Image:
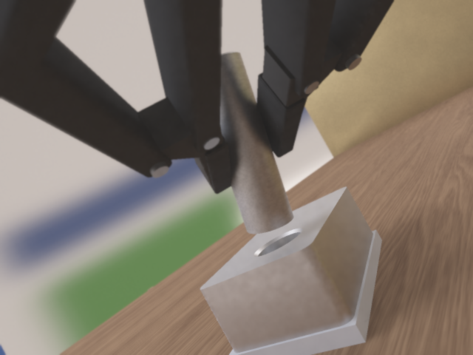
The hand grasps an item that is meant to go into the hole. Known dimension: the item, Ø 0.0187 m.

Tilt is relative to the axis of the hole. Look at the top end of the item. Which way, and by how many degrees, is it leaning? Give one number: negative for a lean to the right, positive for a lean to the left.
-10°

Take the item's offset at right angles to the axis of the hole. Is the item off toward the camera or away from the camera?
toward the camera

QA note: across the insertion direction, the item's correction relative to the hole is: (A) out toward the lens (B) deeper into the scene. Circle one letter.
B

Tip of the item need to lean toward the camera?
Yes

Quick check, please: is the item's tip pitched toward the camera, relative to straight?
No

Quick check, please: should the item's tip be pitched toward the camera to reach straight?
Yes

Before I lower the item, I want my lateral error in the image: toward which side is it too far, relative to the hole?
The right.
